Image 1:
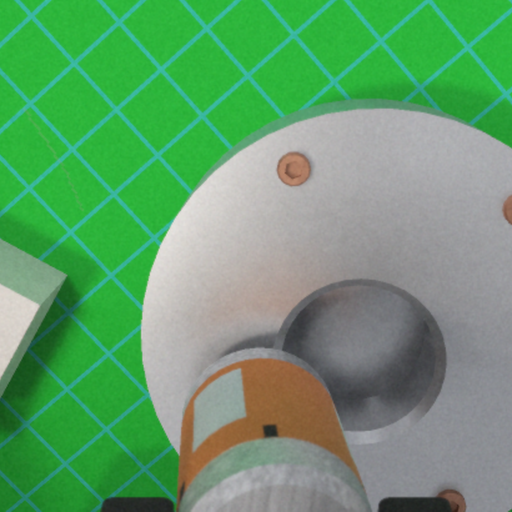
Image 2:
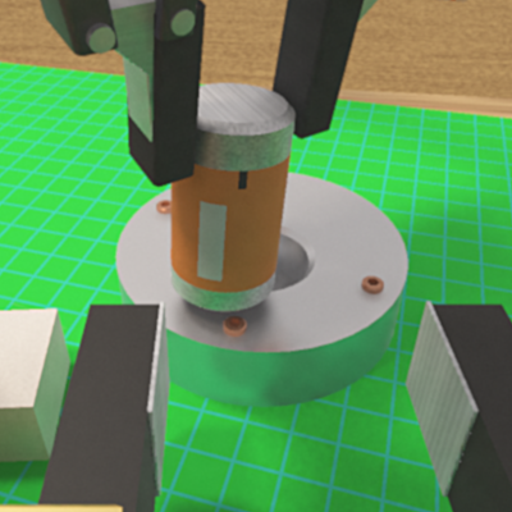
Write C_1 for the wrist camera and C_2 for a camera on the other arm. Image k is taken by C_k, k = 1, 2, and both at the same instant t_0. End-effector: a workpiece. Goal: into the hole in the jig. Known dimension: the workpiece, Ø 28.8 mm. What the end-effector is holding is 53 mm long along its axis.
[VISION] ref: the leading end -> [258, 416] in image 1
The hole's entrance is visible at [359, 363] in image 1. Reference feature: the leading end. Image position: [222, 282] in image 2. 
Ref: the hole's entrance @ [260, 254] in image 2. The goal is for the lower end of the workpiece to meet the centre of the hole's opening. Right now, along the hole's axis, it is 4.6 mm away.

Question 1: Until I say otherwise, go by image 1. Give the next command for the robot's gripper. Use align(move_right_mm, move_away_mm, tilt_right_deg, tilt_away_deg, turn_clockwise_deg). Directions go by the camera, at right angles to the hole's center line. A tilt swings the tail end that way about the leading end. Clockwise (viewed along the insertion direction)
align(19.8, -8.3, -5, 1, 0)
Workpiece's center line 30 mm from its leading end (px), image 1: [268, 490]
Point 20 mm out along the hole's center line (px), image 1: [367, 404]
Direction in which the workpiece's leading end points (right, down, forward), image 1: [-0.09, -0.18, 0.98]
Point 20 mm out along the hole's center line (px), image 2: [261, 200]
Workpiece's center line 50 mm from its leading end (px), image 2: [233, 113]
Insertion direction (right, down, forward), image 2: [0.02, 0.79, 0.61]
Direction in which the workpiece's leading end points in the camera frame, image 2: [-0.05, 0.83, 0.56]
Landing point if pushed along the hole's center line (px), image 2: [222, 294]
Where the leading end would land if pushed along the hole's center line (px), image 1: [259, 407]
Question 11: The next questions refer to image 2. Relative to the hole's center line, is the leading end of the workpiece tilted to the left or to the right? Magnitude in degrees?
Left, 4°
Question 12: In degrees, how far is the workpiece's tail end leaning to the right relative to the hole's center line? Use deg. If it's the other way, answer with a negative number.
4
